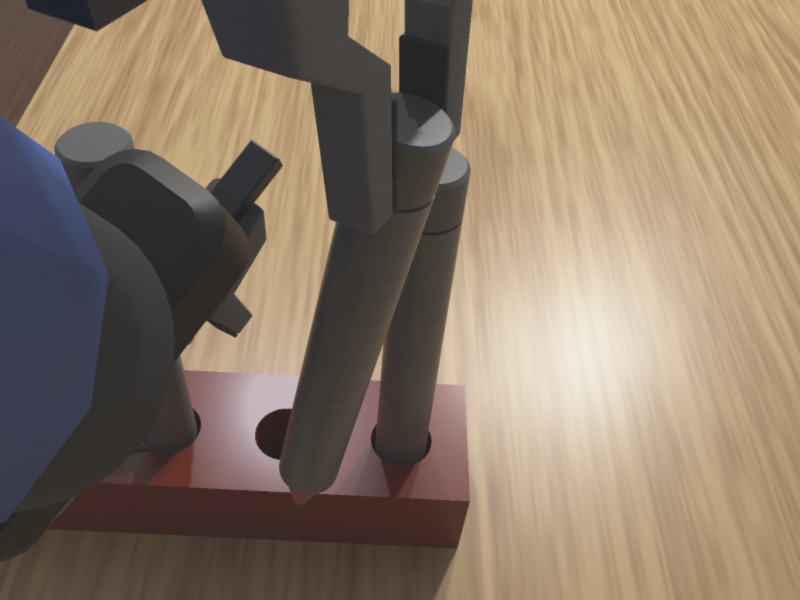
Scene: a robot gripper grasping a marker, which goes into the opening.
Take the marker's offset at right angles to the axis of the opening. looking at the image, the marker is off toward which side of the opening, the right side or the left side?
the right side
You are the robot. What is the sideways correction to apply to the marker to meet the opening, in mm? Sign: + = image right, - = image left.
-2.2 mm
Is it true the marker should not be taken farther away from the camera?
No
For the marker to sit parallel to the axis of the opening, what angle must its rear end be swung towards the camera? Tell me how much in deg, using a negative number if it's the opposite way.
-2
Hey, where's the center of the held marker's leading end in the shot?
(297,505)
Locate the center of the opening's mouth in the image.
(285,433)
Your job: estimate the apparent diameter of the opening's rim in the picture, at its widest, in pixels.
62
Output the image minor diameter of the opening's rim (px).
51
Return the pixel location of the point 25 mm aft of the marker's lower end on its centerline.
(309,465)
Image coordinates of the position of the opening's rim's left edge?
(254,436)
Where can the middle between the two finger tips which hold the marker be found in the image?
(398,172)
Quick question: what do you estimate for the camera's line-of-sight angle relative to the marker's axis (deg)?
28
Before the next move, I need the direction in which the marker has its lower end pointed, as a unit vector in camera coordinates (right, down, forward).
[-0.23, 0.64, 0.73]
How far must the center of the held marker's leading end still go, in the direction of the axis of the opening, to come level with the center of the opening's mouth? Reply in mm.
2.0 mm
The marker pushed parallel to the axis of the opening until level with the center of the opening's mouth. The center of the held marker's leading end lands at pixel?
(297,508)
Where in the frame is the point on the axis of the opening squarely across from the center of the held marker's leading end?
(285,430)
